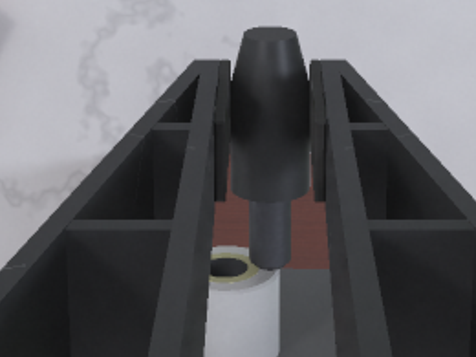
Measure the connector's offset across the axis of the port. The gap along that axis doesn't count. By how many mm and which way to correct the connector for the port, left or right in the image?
6.0 mm left
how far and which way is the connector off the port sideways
6.0 mm right
